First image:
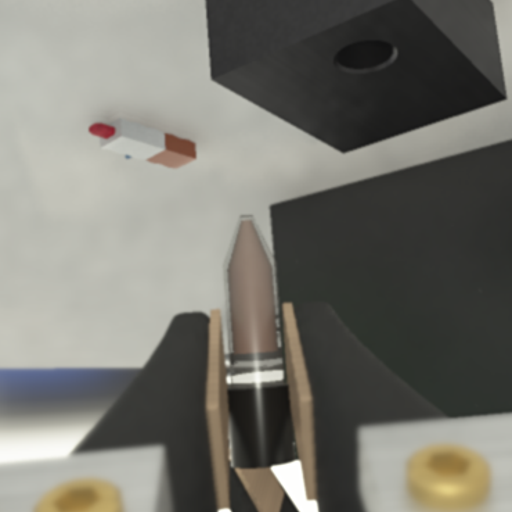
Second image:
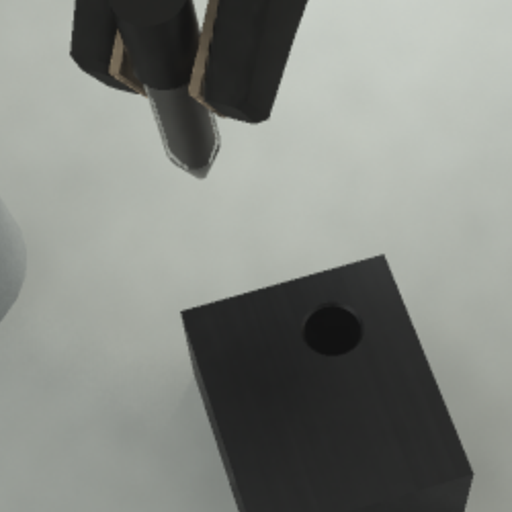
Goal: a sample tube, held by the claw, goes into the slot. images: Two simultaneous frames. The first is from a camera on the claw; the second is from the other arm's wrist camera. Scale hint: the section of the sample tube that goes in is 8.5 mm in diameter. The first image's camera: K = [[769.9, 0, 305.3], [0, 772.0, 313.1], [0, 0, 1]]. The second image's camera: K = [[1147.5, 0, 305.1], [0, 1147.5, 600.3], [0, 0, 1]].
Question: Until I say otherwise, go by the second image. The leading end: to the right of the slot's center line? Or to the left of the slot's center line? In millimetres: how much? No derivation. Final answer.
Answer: left, 19.6 mm
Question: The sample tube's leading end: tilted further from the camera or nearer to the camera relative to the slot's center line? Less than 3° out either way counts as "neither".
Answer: further
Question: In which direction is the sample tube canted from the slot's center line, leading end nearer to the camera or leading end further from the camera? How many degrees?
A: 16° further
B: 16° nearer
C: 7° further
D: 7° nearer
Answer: C
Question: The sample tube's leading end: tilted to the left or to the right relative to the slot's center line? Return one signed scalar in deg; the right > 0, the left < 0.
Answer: 4
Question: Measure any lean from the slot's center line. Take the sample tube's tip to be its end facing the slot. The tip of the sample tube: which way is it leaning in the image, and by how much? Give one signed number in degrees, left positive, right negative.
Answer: -4°
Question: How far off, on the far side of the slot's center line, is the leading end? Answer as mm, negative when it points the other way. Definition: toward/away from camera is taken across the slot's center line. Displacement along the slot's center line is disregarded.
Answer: 11.9
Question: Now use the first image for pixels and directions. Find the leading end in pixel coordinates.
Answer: (246, 216)
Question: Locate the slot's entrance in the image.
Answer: (365, 57)
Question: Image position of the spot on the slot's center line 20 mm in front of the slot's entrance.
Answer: (377, 166)
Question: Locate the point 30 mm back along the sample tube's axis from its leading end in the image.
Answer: (259, 403)
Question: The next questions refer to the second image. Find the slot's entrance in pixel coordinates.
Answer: (332, 329)
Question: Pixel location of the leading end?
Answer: (201, 173)
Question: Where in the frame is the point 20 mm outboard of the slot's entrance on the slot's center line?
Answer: (332, 258)
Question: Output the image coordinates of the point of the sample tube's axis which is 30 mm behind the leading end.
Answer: (163, 42)
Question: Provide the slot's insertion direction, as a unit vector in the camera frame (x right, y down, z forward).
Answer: [0.02, 0.34, 0.94]
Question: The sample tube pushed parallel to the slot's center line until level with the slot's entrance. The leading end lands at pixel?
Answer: (218, 281)
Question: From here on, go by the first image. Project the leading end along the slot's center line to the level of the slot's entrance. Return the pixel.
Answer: (233, 55)
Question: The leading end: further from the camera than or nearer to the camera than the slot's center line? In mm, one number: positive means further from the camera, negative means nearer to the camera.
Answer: -5.4
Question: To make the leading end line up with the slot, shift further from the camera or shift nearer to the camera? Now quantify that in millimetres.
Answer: further, 5.4 mm
